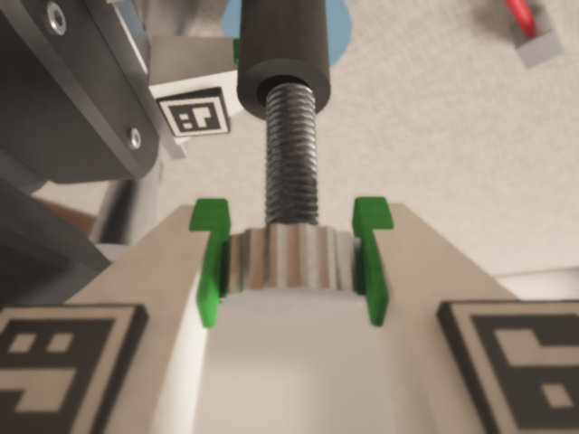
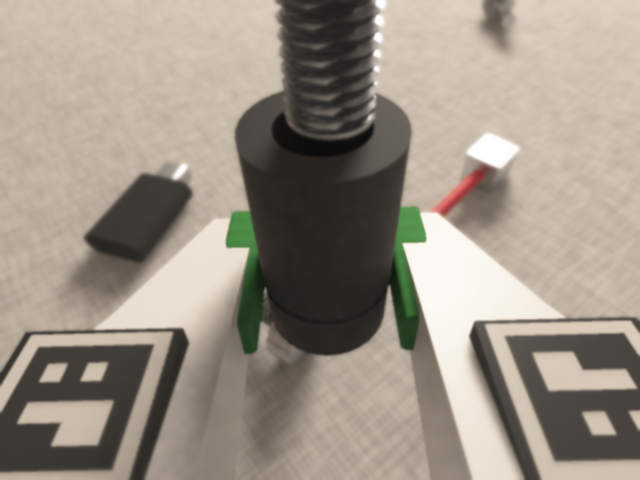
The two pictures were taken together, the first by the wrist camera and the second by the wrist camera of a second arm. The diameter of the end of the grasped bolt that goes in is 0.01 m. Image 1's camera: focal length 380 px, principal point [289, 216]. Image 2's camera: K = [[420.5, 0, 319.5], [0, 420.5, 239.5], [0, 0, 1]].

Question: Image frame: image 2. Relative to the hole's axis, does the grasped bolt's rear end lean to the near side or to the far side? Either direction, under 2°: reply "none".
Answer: none
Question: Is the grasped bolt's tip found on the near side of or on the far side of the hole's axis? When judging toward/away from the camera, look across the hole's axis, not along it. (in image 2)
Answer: Far side
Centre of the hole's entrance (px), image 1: [283, 94]
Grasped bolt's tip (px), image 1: [290, 98]
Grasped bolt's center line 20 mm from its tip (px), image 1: [291, 185]
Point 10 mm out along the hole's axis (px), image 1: [283, 136]
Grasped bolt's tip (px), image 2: [330, 118]
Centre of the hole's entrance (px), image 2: [322, 126]
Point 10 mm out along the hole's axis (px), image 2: [320, 30]
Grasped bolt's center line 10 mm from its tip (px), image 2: [328, 22]
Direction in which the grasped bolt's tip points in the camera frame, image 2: [0.03, 0.68, 0.73]
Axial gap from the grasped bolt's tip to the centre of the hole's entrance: 0.1 mm
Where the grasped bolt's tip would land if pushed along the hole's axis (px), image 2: [330, 119]
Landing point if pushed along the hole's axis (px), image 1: [290, 97]
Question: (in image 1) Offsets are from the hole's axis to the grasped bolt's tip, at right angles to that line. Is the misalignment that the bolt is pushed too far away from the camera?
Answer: Yes
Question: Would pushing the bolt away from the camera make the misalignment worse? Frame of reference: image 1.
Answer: Yes
